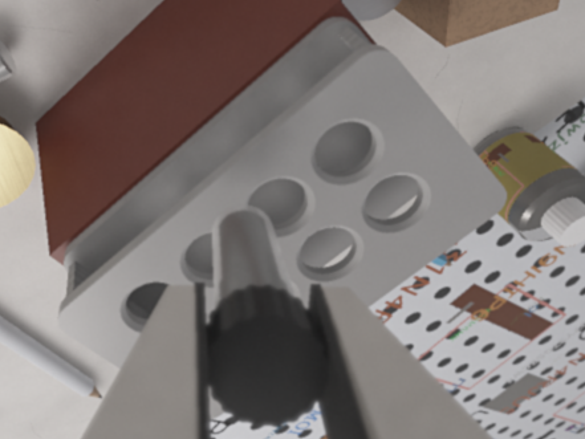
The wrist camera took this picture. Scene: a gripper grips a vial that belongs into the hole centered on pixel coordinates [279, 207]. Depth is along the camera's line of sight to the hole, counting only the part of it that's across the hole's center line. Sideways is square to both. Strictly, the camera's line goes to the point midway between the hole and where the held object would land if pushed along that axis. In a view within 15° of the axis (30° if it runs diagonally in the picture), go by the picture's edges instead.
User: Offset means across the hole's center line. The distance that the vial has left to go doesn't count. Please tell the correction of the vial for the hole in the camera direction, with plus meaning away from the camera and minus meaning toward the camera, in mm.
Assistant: +6 mm
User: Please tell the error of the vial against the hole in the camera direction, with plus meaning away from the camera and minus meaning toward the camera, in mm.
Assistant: -6 mm
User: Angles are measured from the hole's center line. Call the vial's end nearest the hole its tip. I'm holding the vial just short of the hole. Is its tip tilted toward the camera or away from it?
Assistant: Away from the camera.
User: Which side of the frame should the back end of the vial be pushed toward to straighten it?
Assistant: Right
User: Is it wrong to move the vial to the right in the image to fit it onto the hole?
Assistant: No
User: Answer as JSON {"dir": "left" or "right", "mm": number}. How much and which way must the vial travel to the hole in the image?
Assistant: {"dir": "right", "mm": 10}
